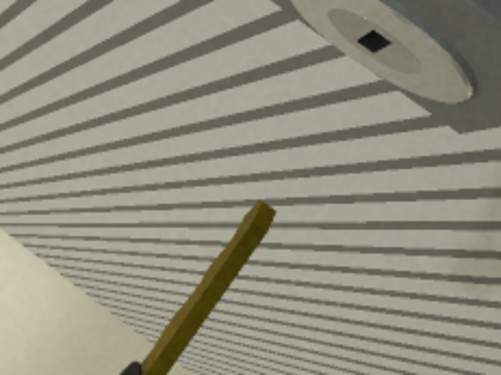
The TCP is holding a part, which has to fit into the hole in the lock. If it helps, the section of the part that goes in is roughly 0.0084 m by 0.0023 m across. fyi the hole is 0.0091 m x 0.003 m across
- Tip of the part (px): (268, 205)
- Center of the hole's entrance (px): (373, 41)
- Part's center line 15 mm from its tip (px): (203, 296)
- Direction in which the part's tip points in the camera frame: [0.56, -0.82, -0.10]
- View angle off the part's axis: 89°
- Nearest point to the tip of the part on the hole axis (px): (261, 200)
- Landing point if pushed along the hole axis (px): (380, 46)
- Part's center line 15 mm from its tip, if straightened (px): (203, 296)
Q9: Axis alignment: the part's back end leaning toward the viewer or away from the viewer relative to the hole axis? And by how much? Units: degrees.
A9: 3° away
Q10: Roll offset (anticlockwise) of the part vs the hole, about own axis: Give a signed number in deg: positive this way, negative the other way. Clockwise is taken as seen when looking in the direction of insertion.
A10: -3
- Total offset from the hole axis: 1.2 mm
